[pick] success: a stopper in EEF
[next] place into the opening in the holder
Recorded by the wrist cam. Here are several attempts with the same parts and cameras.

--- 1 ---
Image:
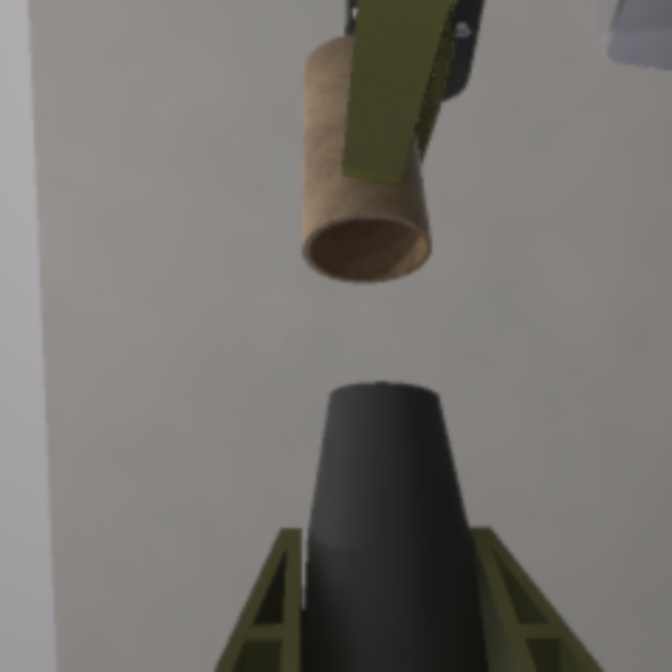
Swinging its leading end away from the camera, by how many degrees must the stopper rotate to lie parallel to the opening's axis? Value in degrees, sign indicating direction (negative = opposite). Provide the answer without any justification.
6
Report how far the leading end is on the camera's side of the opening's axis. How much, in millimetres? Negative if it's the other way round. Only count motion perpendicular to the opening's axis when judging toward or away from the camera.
8.6
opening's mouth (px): (367, 251)
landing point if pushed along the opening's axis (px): (371, 225)

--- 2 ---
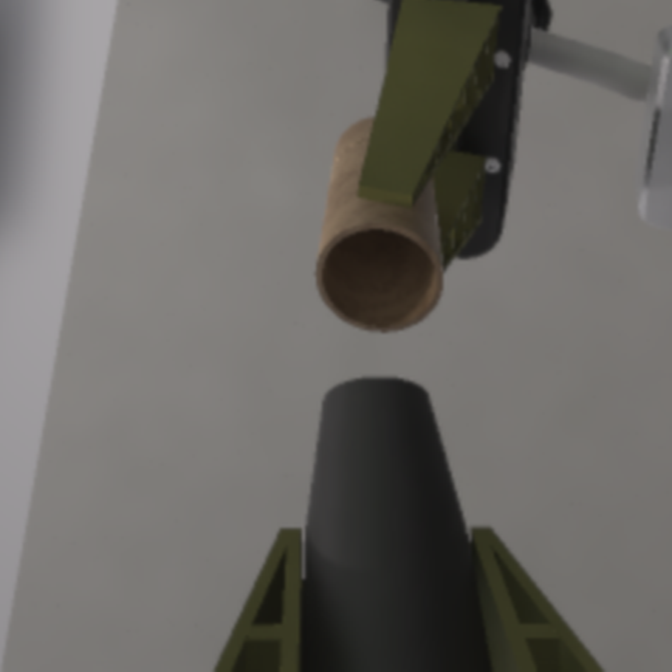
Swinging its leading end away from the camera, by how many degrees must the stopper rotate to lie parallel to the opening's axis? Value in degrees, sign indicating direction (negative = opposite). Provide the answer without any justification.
22
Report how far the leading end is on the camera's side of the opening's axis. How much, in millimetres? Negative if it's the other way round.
0.1
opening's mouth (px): (378, 279)
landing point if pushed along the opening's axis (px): (379, 278)

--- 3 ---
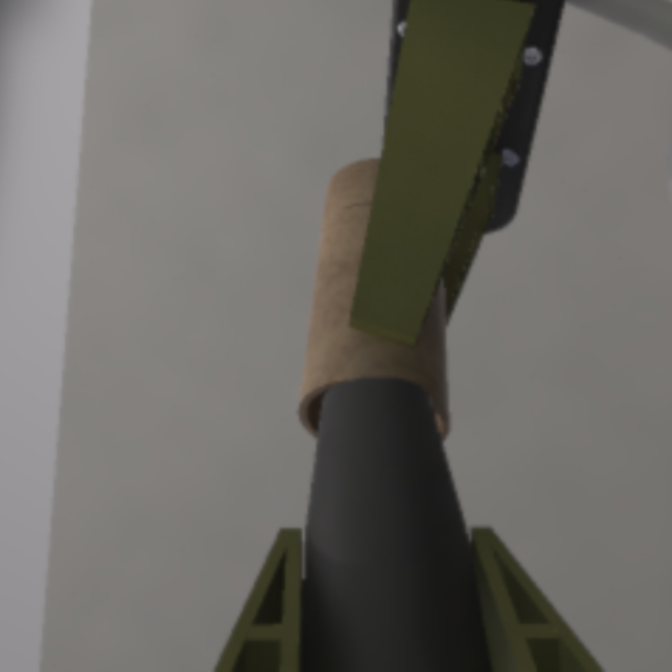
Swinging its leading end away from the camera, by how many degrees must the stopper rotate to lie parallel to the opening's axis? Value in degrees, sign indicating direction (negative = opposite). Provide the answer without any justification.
5
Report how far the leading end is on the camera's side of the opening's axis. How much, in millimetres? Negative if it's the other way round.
9.4
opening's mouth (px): (373, 421)
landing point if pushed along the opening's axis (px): (376, 390)

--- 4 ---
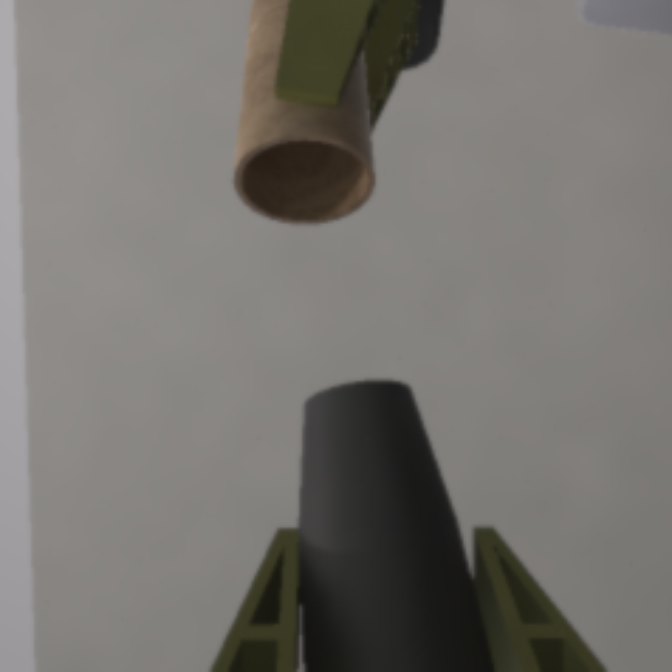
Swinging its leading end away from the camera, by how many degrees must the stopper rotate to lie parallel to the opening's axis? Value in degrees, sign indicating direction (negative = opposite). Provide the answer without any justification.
7
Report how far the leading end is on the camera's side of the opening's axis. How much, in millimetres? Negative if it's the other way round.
-13.0
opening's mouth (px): (304, 182)
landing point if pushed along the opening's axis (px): (349, 226)

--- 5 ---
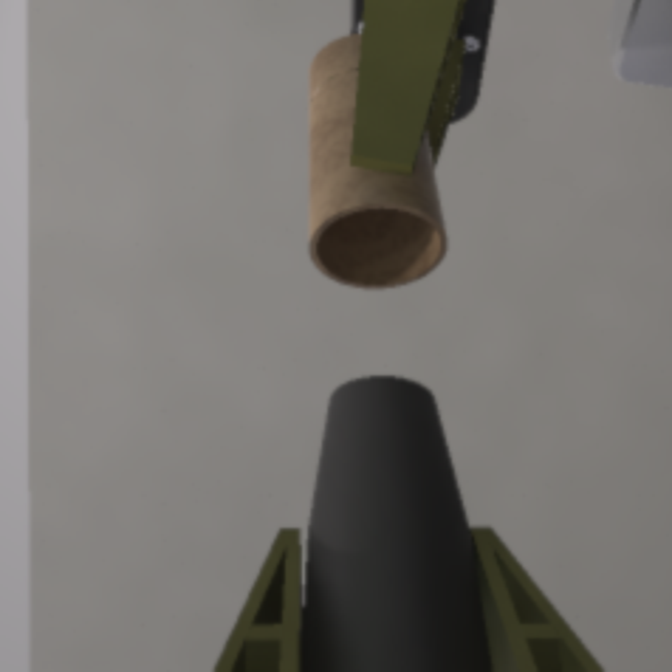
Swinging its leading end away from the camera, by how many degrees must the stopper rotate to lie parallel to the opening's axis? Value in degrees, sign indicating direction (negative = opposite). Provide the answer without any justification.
0
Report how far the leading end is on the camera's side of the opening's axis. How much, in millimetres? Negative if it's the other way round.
-5.4
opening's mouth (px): (378, 248)
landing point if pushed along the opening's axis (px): (371, 267)

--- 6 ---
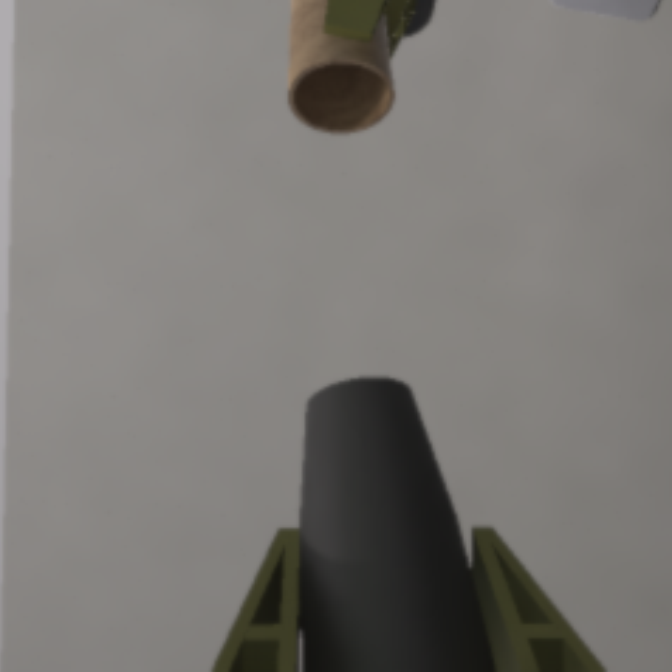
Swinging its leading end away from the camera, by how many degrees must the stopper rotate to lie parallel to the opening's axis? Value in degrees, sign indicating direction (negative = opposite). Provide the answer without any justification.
1
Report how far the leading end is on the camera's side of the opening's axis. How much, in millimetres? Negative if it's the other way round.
2.7
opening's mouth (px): (341, 98)
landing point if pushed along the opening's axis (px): (342, 89)

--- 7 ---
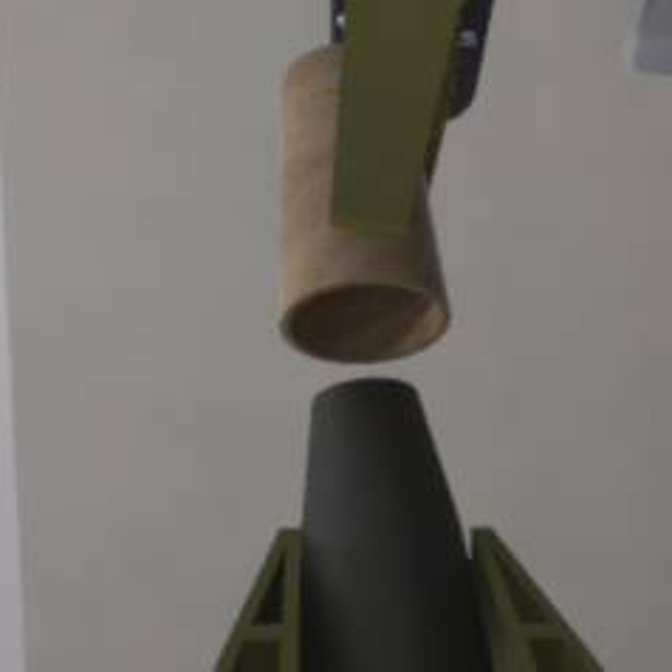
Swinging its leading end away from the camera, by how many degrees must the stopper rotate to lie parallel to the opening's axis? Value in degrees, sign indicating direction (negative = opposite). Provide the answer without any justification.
1
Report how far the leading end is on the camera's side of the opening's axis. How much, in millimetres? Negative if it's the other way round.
-15.6
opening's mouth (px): (365, 325)
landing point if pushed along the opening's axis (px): (362, 374)

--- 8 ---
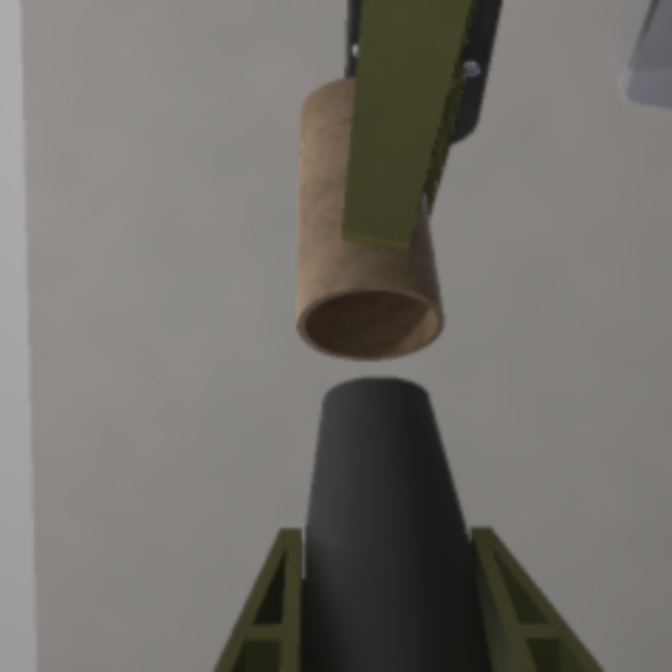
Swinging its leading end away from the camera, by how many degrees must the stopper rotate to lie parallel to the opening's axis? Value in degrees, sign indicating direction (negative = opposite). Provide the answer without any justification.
0
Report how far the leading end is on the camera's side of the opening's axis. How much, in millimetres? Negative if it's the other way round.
0.0
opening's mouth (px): (370, 326)
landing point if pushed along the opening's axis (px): (370, 326)
